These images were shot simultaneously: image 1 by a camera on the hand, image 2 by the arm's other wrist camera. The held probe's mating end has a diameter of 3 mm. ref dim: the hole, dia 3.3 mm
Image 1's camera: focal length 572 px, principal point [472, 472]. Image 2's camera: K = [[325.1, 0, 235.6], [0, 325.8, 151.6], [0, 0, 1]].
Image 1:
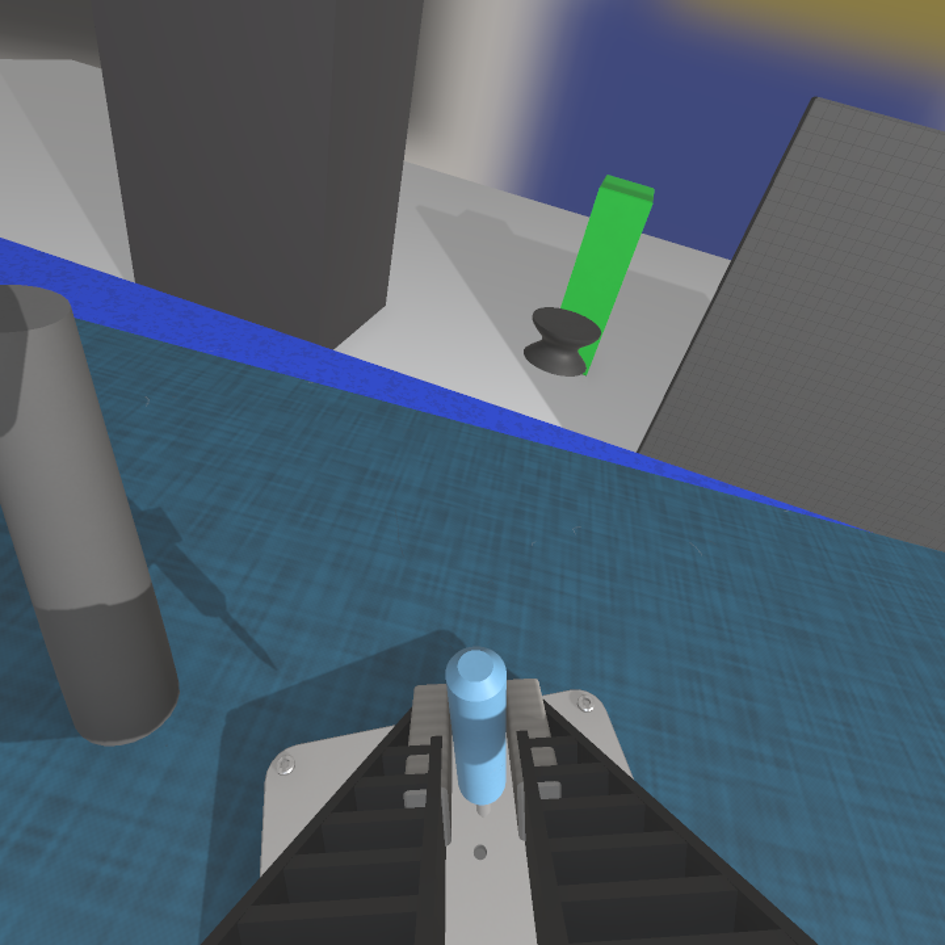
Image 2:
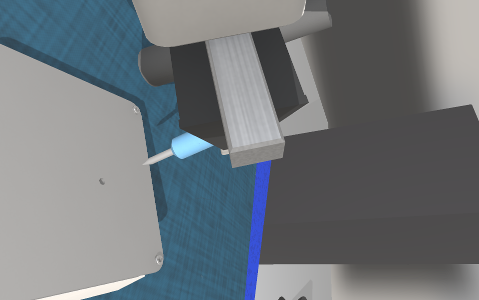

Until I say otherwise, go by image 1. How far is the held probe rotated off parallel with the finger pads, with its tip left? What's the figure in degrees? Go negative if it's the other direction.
0
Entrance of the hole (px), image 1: [480, 852]
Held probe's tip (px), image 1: [483, 816]
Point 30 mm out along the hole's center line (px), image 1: [484, 808]
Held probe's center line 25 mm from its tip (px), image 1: [481, 765]
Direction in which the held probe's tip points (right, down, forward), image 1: [0.03, 0.77, 0.63]
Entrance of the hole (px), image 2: [102, 181]
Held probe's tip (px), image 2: [142, 164]
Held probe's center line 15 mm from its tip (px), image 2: [170, 152]
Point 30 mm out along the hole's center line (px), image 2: [152, 160]
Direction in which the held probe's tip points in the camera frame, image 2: [-0.88, 0.37, 0.31]
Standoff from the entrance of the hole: 24.7 mm
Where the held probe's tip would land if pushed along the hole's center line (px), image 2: [102, 181]
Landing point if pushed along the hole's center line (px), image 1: [480, 852]
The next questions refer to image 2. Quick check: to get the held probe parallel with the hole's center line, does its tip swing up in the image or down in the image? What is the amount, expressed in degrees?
1° up
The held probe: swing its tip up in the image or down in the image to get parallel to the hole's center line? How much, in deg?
1° up
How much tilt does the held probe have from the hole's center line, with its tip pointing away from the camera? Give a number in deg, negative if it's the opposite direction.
-3
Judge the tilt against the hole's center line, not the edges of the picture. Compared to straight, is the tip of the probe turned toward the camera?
Yes
